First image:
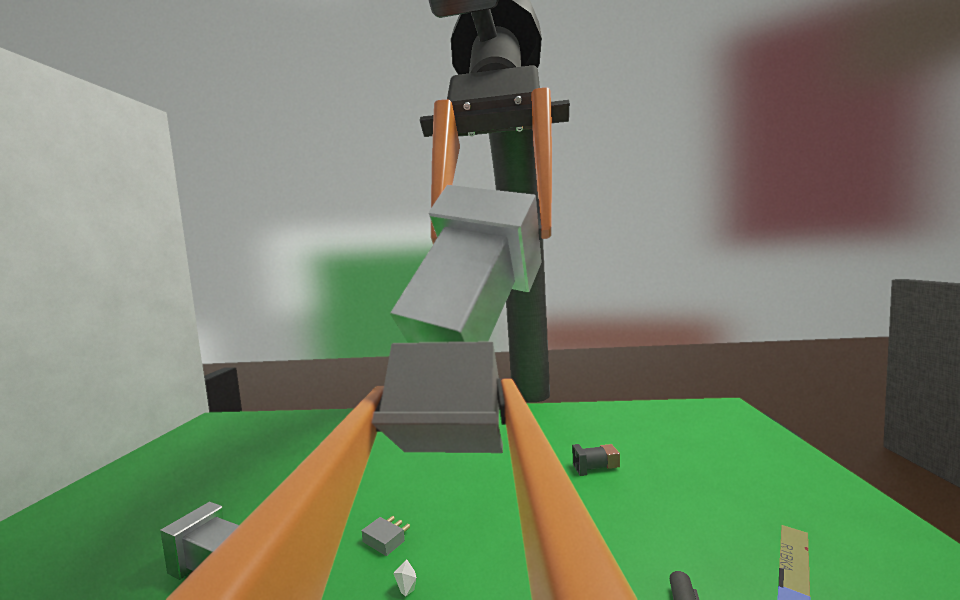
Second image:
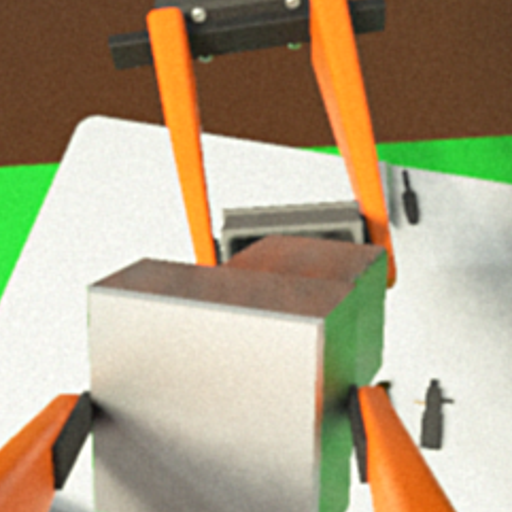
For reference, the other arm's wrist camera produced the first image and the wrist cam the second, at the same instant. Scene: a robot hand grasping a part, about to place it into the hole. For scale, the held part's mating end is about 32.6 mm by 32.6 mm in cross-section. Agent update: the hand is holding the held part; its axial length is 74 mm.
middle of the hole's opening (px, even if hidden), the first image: (450,363)
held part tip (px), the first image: (434,342)
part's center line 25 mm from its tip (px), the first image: (458,297)
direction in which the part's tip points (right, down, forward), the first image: [-0.38, 0.77, -0.52]
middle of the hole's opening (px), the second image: (295,295)
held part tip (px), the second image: (324,301)
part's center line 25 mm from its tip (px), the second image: (291,333)
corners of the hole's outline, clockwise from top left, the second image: (229,238), (354,230), (360,351), (238,359)
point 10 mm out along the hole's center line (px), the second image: (295,305)
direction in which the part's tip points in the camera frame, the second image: [0.35, -0.18, 0.92]
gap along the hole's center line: 9.2 mm
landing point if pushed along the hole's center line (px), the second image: (322,292)
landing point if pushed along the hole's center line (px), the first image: (432,362)

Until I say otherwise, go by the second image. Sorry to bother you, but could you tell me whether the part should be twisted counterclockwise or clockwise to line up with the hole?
Counterclockwise

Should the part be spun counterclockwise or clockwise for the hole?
Counterclockwise

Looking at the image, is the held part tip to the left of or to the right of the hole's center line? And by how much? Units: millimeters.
right, 7.3 mm

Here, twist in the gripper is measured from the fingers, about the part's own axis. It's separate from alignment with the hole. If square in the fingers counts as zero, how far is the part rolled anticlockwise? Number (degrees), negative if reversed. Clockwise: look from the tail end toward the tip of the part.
-3

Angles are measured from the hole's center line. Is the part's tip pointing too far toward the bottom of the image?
No

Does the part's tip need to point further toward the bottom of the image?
Yes

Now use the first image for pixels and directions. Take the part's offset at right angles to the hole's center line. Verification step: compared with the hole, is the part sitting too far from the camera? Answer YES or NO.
YES
